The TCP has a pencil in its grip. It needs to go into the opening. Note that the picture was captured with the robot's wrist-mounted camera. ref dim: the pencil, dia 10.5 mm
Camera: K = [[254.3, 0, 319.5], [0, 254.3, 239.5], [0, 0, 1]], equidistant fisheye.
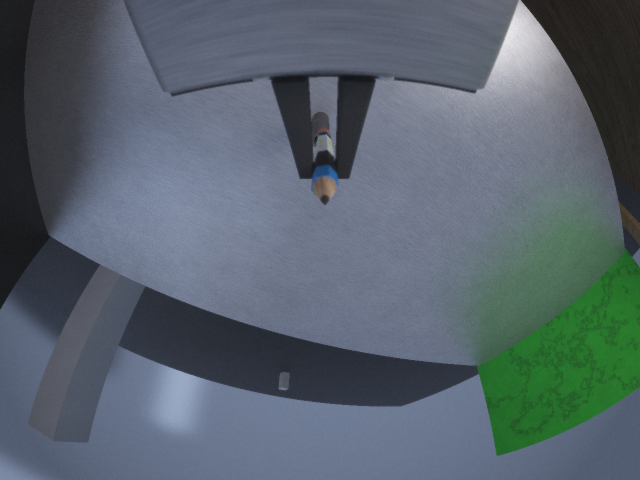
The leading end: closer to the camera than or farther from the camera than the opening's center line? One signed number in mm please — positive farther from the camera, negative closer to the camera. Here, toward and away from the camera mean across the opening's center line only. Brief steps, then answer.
Leading end at [323, 133], opening at [319, 140]
Gap along the axis ≈ 13.1 mm
Pushed straight in, it lands at [323, 129]
Its miss has a component of 11.7 px closer to the camera
Scale that way ≈ 1.05 px/mm
Offset = 11.7 / 1.05 = 11.1 mm
Answer: -11.1
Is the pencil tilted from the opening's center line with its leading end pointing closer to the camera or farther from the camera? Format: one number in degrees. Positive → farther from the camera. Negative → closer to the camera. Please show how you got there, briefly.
If it were straight, the pencil would be seen about 17° from end-on
It's seen about 9° from end-on
Its back end leans 17 - 9 = 8° closer to the camera, so its leading end points farther from the camera
Answer: 8
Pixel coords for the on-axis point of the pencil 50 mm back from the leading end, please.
[324, 145]
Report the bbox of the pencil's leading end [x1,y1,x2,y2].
[318, 128, 328, 138]
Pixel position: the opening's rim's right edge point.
[325, 140]
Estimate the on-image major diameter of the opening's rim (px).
12 px
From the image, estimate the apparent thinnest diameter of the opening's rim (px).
11 px
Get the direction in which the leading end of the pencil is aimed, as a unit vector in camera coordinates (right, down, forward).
[0.01, -0.55, 0.84]
